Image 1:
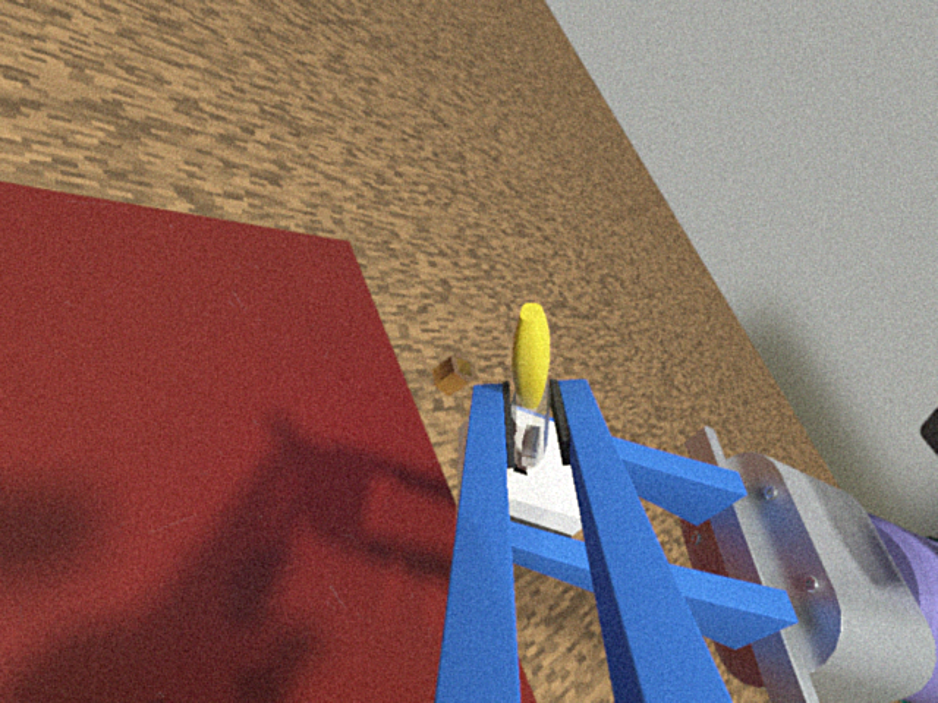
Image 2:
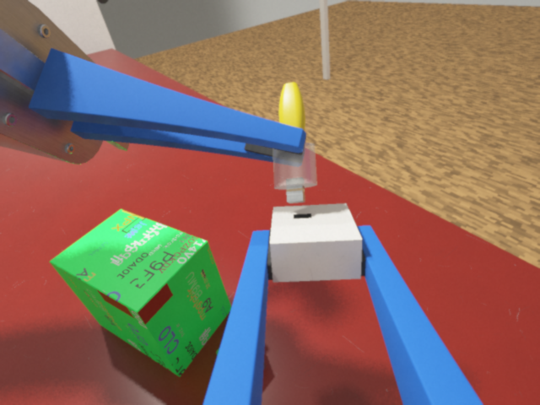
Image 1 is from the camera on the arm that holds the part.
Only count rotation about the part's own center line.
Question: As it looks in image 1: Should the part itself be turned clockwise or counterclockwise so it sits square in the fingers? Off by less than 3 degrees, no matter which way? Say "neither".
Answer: Counterclockwise
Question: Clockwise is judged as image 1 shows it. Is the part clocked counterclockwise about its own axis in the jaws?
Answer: No
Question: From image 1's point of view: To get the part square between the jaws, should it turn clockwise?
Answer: No
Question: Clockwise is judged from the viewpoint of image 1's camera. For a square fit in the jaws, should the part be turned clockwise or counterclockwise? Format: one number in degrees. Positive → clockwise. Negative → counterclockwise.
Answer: -14.4
